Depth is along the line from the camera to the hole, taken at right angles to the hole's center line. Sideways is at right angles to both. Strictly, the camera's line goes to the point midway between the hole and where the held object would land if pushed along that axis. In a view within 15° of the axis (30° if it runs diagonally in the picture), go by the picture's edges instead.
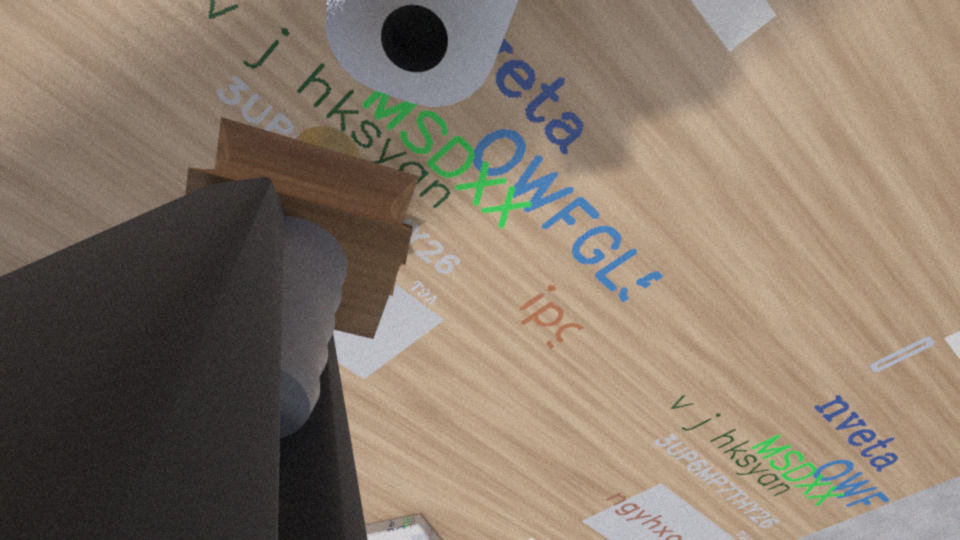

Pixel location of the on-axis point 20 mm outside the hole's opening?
(401, 81)

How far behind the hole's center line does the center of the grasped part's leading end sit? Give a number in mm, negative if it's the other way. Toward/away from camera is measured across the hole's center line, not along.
13

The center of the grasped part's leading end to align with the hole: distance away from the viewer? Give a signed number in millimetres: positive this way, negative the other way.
-13

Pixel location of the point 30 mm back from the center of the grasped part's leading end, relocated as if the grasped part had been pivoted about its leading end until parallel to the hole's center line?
(277, 267)

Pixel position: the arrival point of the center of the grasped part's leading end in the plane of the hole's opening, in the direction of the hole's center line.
(356, 87)

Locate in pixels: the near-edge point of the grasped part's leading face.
(336, 128)

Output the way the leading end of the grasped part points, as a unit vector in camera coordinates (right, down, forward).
[-0.01, -0.63, 0.78]

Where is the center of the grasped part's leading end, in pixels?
(327, 153)

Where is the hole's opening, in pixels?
(414, 39)
